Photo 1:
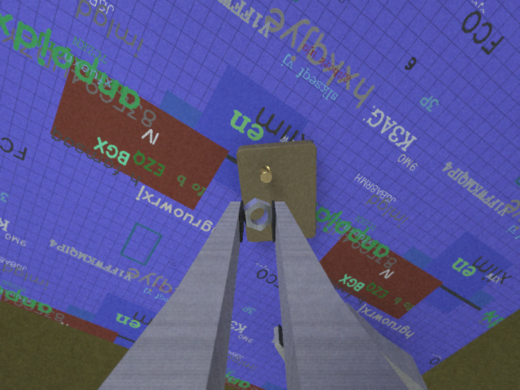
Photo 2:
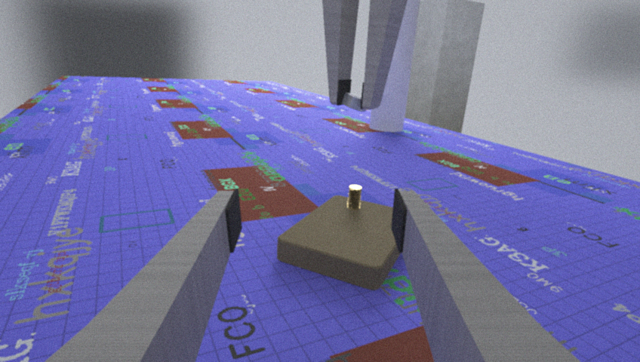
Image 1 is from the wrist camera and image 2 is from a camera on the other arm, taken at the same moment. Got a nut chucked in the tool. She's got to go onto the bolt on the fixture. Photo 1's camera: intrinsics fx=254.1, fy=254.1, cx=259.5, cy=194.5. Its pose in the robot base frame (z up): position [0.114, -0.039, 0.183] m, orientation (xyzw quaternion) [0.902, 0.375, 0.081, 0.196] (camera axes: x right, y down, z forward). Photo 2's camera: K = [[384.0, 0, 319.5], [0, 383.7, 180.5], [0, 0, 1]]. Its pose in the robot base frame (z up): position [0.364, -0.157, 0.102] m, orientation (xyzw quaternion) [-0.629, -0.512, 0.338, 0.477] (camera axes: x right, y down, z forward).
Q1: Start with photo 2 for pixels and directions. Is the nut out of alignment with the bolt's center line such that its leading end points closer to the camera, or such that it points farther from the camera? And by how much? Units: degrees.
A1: 2° closer
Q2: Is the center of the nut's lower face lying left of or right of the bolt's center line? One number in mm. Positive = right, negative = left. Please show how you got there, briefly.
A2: Leading end at (353, 108), bolt at (355, 187)
Gap along the axis ≈ 46.5 mm
Pushed straight on, it lands at (346, 184)
Its miss has a component of 9.2 px left
Scale that way ≈ 1.66 px/mm
Offset = 9.2 / 1.66 = 5.5 mm
=> -5.5
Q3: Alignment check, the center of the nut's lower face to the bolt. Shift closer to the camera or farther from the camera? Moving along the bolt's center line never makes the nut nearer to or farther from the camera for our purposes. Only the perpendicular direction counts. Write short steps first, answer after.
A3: Photo 2: leading end at (353, 108), bolt at (355, 187)
Photo 1: leading end at (256, 211), bolt at (266, 177)
Let g be the gap along the axis, d the offset away from photo 2's camera, and s the offset to the right in photo 2
s ≈ -5.6 mm
In photo 2 it looks 44.7 mm out along the axis: 0.95 g + 0.32 d = 44.7
In photo 1 it looks 16.2 mm out along the axis: 0.35 g - 0.88 d - 0.33 s = 16.2
Solving: g = 46.3 mm, d = 2.1 mm
=> Closer
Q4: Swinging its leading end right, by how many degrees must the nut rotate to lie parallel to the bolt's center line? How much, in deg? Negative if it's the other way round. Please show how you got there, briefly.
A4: Leading end at (353, 108)
10 mm back along its center line: (359, 91)
If it were straight, that would be at (355, 90)
The difference has a component of 4.7 px right
At about 1.78 px/mm, that's 4.7 / 1.78 = 2.6 mm
Its back end leans asin(2.6 / 10) = 15° that way, so its leading end points left
=> 15
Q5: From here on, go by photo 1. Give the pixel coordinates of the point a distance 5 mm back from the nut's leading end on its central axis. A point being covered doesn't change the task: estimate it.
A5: (258, 215)
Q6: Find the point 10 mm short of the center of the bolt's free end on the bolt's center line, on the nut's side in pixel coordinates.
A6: (266, 183)
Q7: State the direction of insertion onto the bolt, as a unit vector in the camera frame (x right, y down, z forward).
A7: [0.00, -0.41, 0.91]
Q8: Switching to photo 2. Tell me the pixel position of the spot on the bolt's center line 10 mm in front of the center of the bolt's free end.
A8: (357, 171)
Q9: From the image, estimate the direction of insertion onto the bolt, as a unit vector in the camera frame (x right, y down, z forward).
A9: [-0.06, 0.95, 0.32]
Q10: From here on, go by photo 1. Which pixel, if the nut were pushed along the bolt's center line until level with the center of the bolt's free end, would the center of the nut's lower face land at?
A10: (257, 178)
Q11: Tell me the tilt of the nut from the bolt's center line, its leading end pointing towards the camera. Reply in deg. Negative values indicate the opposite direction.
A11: -8
